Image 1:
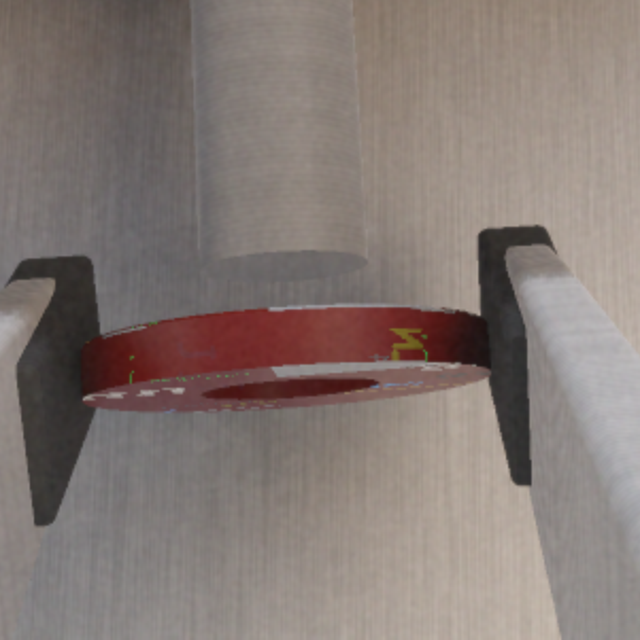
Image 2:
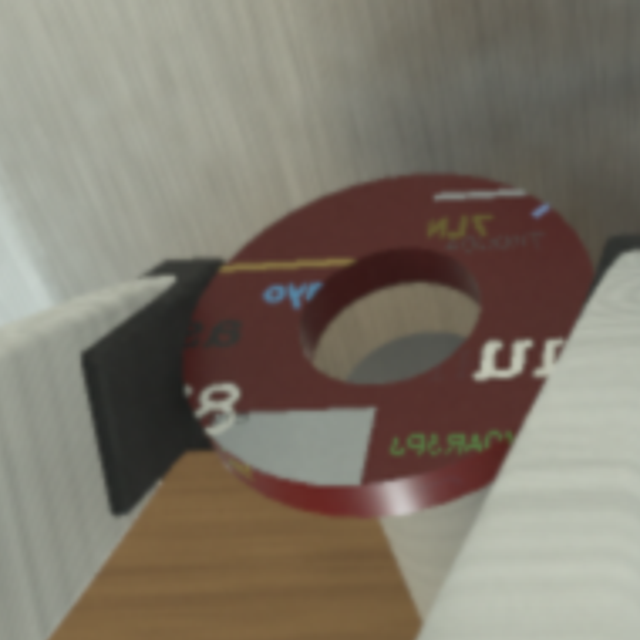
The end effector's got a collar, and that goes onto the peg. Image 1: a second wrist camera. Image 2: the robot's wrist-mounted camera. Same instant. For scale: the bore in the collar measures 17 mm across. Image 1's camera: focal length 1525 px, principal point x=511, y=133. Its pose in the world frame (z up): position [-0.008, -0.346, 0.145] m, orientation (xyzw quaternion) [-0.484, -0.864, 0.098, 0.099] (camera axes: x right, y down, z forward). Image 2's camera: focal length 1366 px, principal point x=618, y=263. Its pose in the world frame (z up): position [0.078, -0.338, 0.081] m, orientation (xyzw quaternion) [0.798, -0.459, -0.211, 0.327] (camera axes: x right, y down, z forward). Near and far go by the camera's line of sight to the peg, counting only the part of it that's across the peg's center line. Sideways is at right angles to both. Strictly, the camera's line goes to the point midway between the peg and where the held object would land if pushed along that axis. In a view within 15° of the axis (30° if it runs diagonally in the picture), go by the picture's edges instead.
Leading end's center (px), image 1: x=288, y=337
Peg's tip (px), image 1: x=284, y=267
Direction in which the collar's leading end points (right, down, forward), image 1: [-0.08, -0.96, 0.26]
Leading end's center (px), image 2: x=402, y=348
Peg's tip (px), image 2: x=419, y=393
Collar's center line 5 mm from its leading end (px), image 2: x=389, y=313
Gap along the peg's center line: 6.9 mm
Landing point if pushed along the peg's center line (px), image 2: x=417, y=393
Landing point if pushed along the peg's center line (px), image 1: x=285, y=267
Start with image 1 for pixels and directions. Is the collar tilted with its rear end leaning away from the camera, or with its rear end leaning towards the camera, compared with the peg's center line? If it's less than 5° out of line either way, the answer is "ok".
ok
